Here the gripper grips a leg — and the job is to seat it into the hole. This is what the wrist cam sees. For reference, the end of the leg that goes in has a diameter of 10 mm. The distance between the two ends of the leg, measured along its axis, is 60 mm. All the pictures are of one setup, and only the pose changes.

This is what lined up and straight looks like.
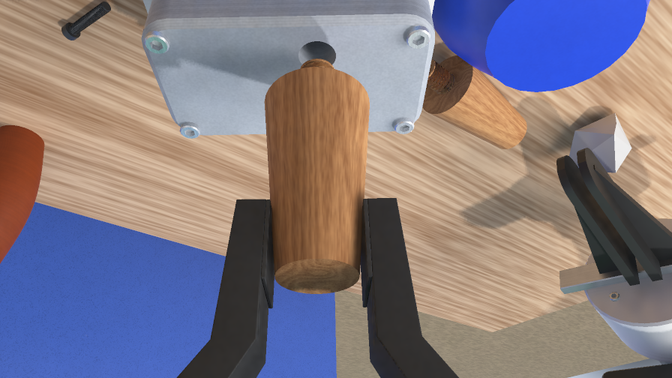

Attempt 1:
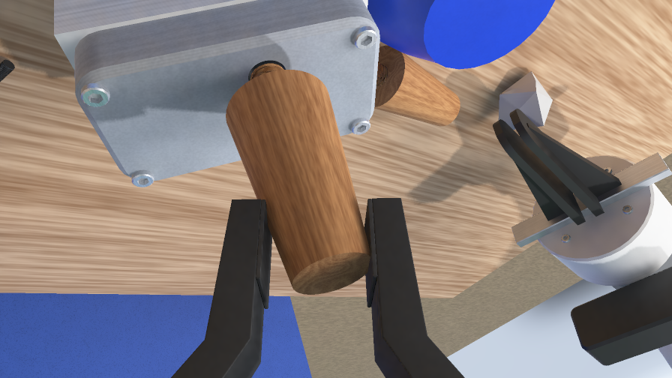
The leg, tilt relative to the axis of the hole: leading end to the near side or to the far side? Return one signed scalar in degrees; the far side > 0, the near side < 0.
0
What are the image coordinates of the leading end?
(267, 76)
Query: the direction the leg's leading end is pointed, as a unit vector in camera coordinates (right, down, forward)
[-0.29, -0.79, 0.54]
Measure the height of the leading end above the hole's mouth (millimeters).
0

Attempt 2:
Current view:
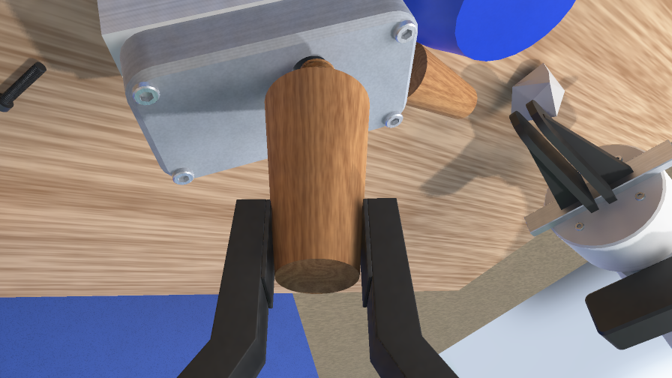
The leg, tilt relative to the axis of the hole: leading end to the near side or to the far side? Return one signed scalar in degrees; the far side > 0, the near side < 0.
+6
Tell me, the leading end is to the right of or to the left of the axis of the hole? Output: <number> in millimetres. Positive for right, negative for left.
+2
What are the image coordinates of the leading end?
(317, 71)
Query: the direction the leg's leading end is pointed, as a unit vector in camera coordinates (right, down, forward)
[-0.02, -0.83, 0.56]
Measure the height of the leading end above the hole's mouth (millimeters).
2

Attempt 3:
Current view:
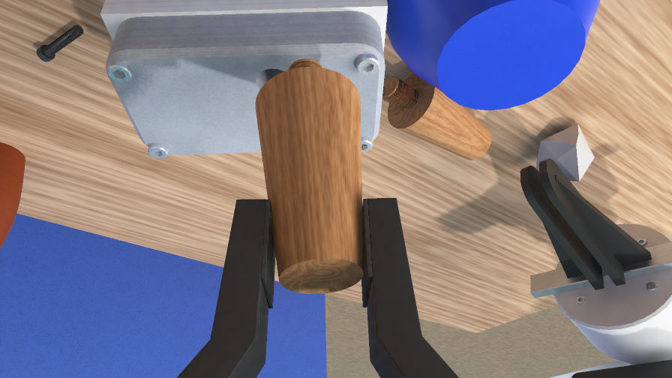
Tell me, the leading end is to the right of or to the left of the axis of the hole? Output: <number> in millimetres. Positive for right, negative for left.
+9
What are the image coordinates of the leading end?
(305, 71)
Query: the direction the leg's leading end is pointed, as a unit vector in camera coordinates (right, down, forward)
[-0.09, -0.83, 0.56]
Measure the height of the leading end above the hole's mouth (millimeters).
6

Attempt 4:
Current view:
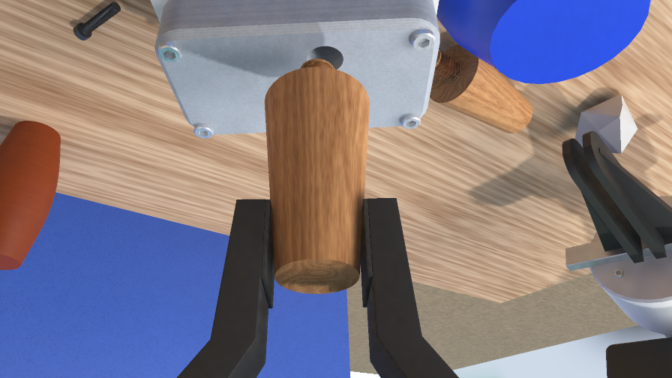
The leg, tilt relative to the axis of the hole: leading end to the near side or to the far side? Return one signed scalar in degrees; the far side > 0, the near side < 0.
+3
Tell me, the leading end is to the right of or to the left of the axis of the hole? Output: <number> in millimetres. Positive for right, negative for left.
-2
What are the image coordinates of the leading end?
(317, 71)
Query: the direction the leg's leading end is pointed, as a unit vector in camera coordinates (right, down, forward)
[-0.02, -0.83, 0.56]
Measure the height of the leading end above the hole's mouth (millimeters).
8
